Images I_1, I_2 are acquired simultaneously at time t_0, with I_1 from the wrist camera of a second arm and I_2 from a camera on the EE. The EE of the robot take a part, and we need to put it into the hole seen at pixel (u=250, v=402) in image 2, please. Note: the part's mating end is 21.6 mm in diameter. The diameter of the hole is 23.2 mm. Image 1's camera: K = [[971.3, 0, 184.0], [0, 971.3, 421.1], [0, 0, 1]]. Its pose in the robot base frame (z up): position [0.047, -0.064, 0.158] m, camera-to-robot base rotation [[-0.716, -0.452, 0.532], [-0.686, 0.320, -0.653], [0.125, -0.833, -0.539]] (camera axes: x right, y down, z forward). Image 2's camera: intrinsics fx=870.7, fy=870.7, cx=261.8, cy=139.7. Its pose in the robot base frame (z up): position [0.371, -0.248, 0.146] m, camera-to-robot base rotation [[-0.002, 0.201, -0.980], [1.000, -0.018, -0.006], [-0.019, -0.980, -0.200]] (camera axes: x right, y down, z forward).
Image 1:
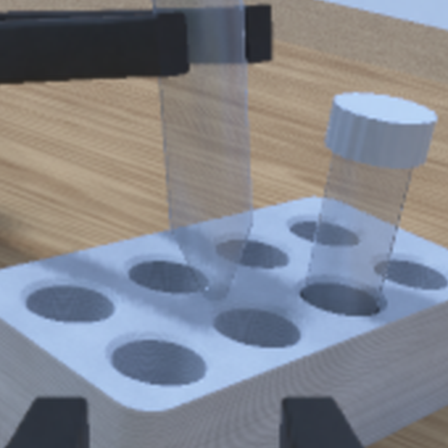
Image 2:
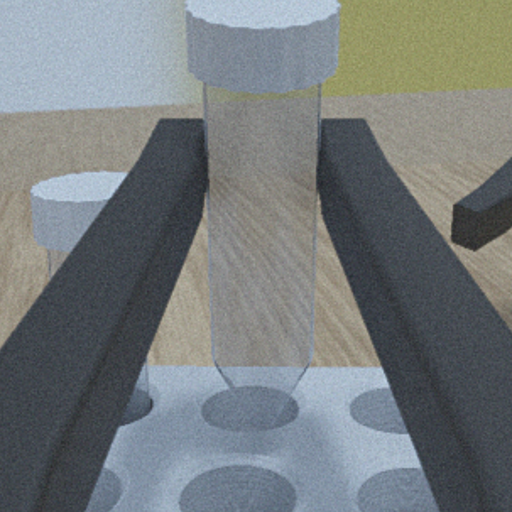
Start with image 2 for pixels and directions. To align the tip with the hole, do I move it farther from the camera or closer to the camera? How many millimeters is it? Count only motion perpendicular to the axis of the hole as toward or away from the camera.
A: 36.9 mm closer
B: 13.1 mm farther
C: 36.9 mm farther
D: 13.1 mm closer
B
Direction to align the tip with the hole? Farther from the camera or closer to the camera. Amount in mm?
Farther, 13.1 mm
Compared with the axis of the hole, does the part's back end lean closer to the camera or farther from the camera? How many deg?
Closer, 15 degrees
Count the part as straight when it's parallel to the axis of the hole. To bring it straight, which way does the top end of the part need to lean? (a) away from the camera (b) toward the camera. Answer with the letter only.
a
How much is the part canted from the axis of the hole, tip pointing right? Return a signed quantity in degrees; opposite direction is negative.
-1
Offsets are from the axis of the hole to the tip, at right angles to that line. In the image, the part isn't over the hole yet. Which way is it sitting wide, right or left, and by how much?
Right, 2.7 mm
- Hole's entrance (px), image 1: x=258, y=323
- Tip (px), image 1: x=216, y=297
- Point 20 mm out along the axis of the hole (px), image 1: x=271, y=253
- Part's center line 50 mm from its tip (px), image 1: x=203, y=102
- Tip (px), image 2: x=262, y=420
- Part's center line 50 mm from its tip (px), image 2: x=262, y=228
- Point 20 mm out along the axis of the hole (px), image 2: x=248, y=323
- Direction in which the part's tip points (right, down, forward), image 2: [0.00, 0.90, 0.44]
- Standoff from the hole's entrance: 2.6 mm
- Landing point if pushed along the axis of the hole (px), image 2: x=262, y=431
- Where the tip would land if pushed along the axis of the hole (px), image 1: x=214, y=306
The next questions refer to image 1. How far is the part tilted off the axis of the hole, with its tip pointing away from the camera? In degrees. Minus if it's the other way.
-8
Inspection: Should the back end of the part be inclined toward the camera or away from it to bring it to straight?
The back end should be inclined 8° toward the camera.
